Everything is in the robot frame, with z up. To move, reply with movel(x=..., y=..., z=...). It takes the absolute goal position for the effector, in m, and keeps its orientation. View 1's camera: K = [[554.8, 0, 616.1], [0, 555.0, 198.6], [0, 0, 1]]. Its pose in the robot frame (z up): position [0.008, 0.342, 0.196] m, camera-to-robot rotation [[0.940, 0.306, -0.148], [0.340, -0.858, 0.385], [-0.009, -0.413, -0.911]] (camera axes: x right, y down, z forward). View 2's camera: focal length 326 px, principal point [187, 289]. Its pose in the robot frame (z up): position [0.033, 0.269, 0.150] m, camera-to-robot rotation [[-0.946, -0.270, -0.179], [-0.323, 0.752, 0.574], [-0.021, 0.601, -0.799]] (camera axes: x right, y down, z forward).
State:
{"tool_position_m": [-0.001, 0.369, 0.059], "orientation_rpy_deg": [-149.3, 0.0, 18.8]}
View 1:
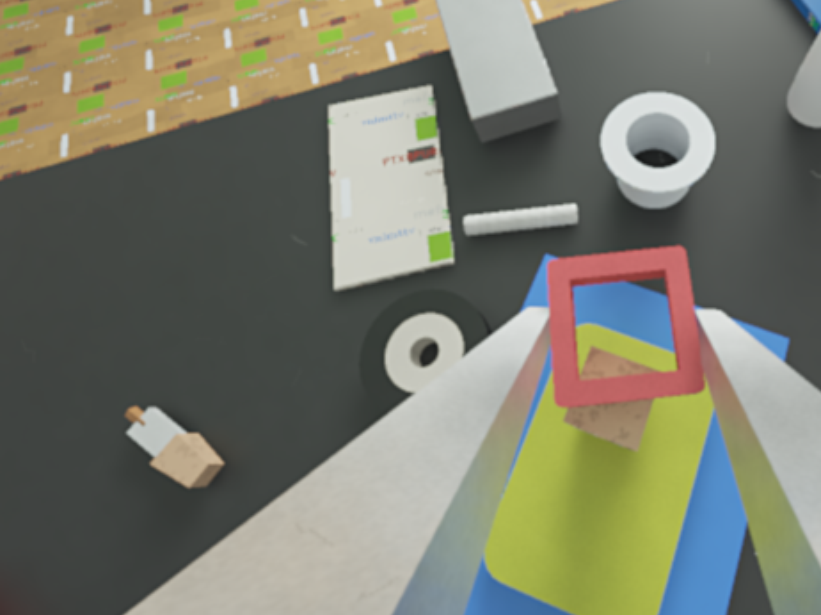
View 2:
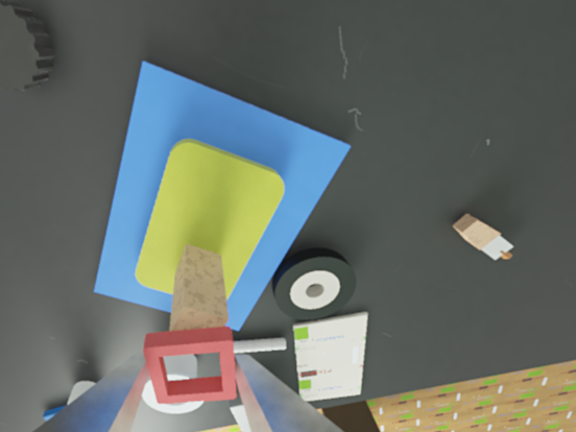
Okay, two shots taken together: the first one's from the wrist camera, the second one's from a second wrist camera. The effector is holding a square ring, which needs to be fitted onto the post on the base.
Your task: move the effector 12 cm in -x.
movel(x=-0.121, y=0.369, z=0.059)
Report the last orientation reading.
[-149.3, 0.0, 18.8]
